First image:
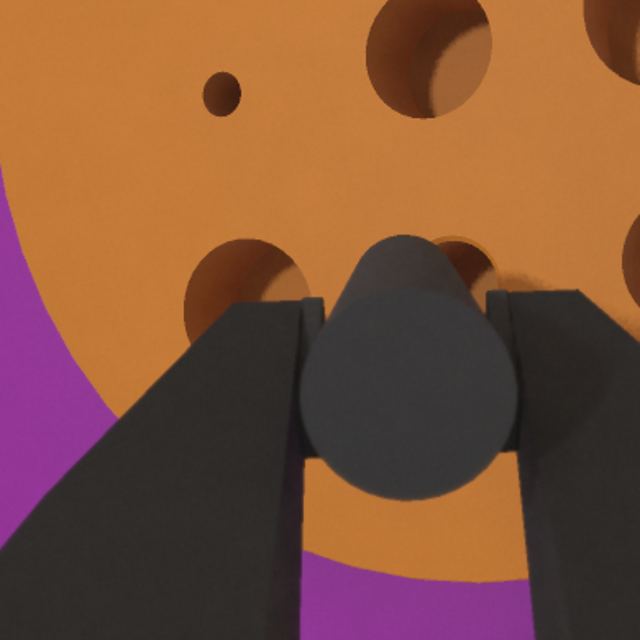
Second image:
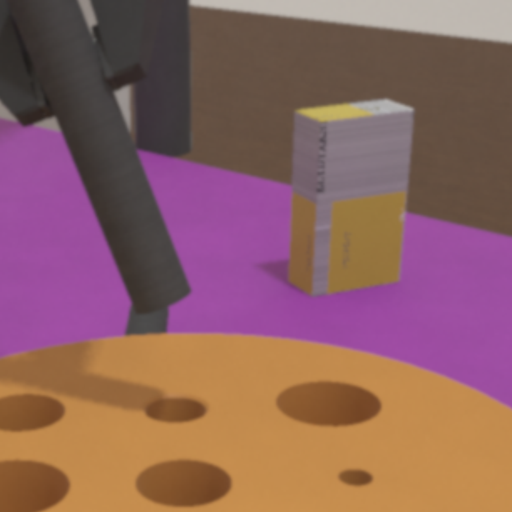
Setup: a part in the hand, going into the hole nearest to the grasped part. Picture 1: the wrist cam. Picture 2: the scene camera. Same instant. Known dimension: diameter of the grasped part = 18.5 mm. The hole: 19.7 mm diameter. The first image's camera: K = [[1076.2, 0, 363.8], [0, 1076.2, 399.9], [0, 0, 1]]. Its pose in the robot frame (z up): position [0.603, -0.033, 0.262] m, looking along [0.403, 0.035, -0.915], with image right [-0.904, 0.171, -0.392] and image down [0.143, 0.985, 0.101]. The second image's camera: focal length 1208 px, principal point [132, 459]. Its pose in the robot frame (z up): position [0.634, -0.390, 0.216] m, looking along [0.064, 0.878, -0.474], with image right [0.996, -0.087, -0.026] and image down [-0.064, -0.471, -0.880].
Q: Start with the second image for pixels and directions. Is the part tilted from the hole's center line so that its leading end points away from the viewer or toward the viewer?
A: toward

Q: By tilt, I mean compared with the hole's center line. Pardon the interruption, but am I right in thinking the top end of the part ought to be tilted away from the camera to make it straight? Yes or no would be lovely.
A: No

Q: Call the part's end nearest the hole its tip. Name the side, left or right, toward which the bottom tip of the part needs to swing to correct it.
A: left

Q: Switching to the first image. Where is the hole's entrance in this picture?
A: [451, 288]

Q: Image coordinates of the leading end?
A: [404, 287]

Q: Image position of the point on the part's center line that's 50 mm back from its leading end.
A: [405, 323]

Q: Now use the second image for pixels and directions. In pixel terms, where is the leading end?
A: [163, 301]

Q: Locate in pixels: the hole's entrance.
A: [175, 407]

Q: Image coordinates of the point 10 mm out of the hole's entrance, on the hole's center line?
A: [175, 379]

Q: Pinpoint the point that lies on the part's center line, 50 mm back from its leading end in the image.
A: [100, 145]

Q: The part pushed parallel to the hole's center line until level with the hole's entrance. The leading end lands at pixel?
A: [164, 407]

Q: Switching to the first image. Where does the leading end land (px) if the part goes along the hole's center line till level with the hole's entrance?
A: [466, 286]

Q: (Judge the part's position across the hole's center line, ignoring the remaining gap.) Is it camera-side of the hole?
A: Yes.

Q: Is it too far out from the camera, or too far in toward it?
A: Too far in toward the camera, 3.4 mm.
